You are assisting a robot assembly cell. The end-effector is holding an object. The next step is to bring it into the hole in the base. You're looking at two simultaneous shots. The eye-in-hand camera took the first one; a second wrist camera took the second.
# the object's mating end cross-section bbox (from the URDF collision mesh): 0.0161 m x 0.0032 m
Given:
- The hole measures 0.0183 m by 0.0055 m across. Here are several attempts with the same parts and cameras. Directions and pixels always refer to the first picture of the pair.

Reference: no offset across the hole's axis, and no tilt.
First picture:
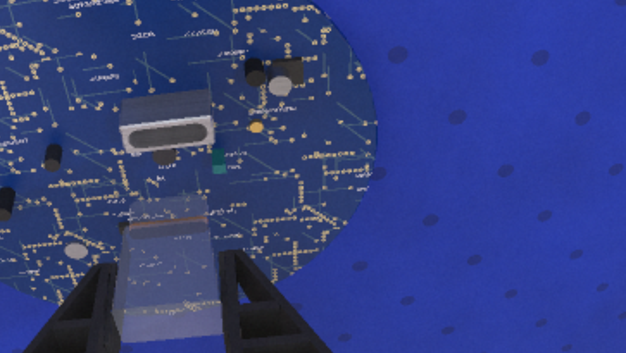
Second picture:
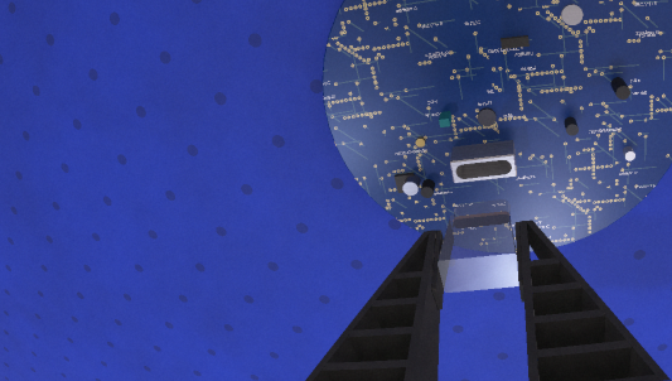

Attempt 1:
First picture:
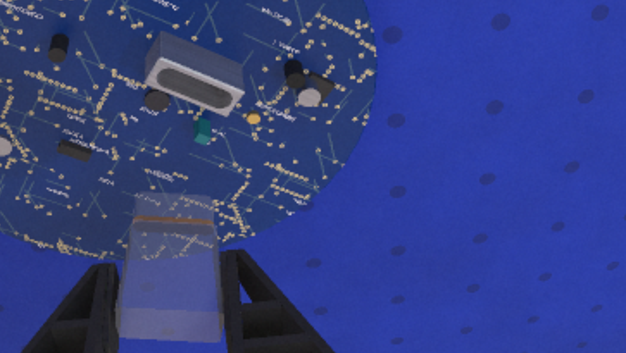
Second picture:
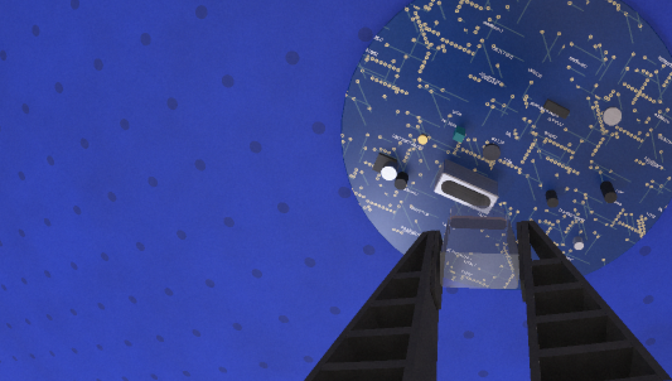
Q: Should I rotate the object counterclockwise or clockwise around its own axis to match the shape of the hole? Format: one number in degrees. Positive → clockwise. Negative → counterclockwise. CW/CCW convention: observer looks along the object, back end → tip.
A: 23
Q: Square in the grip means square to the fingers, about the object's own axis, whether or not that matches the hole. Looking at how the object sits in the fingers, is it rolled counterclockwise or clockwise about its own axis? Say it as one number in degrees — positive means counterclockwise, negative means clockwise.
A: -11
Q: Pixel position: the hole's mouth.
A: (194, 88)

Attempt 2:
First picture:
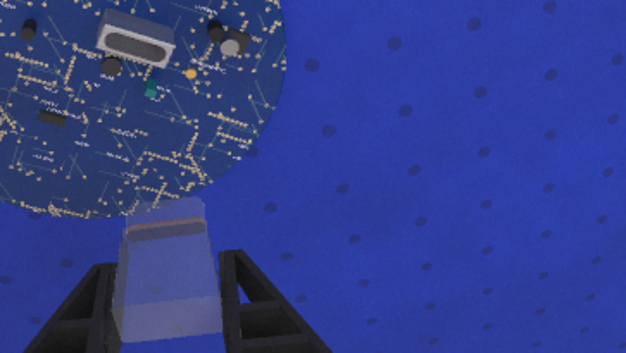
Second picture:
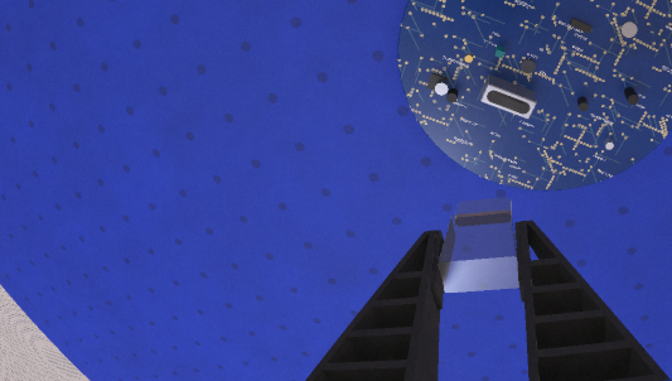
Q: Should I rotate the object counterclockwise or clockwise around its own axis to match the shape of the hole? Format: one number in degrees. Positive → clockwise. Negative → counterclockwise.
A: 29
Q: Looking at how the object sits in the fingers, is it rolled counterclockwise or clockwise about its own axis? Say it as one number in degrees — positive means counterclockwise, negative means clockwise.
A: 0
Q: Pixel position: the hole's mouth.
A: (135, 47)
